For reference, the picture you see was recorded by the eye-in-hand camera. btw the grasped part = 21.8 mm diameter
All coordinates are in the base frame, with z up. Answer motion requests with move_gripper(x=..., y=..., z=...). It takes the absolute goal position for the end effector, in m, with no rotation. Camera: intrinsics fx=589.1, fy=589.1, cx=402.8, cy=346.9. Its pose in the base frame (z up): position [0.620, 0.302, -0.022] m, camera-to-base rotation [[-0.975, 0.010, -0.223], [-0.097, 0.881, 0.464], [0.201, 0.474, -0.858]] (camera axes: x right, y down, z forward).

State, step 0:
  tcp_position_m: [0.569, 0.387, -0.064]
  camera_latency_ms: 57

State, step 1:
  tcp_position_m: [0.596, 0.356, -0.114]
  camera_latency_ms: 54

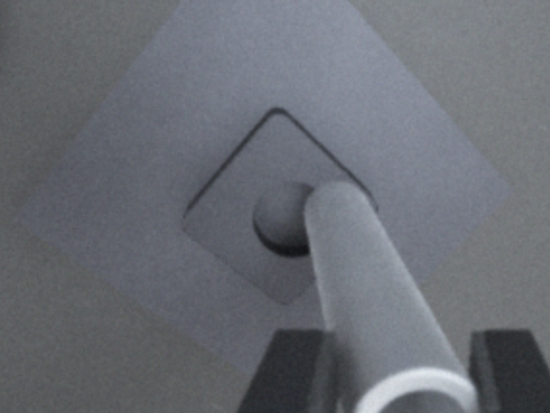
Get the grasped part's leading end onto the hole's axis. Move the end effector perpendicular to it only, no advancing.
move_gripper(x=0.611, y=0.359, z=-0.114)
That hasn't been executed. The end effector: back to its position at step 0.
move_gripper(x=0.569, y=0.387, z=-0.064)
